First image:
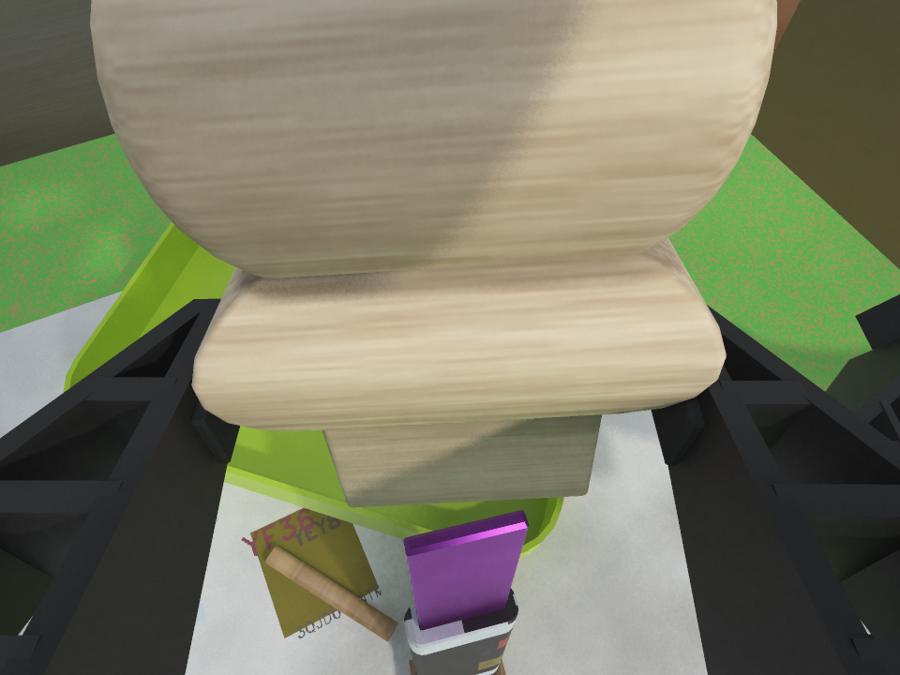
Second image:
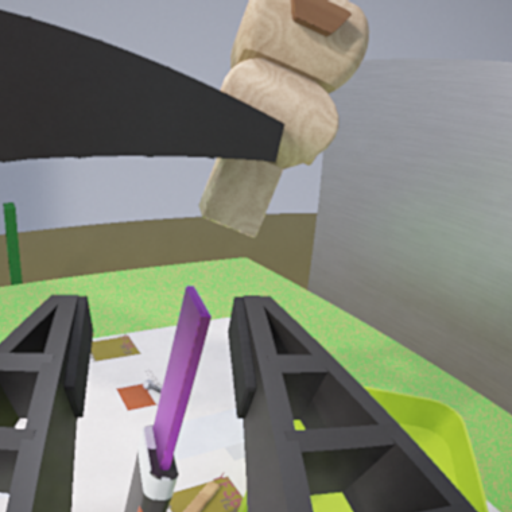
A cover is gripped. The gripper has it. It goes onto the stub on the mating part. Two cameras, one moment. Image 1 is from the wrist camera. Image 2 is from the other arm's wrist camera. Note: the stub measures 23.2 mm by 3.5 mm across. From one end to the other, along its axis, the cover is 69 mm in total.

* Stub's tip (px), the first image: x=466, y=530
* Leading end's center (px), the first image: x=464, y=459
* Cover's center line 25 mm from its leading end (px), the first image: x=456, y=337
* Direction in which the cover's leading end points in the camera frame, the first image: [0.06, 0.74, 0.67]
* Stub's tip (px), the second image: x=198, y=298
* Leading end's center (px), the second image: x=223, y=219
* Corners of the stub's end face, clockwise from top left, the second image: x=188, y=284, x=194, y=285, x=210, y=313, x=202, y=312
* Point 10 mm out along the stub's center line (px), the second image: x=206, y=266
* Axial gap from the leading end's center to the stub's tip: 24.6 mm
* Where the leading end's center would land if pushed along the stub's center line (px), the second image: x=204, y=298
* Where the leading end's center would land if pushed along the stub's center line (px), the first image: x=462, y=521
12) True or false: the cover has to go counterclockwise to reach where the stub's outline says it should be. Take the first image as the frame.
True.
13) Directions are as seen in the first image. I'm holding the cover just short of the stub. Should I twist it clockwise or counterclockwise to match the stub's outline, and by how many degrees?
Counterclockwise, 12 degrees.
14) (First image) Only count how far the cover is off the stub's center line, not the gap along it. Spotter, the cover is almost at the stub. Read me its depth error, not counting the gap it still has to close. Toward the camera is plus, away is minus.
-1.7 mm
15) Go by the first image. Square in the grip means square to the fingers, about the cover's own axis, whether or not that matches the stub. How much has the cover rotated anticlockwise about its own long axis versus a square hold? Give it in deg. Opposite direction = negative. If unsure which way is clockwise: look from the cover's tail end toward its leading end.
1
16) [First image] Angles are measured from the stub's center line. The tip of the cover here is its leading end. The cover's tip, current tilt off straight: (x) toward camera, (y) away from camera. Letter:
x
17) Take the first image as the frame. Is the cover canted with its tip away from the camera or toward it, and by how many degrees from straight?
Tip toward the camera, 8°
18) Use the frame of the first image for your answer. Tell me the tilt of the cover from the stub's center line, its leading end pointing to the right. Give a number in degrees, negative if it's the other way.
4
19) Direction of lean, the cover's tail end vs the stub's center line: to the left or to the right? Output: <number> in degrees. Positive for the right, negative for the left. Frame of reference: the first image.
-4
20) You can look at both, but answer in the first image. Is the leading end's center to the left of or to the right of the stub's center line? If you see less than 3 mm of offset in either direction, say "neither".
neither
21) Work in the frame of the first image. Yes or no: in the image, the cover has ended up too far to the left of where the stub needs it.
Yes
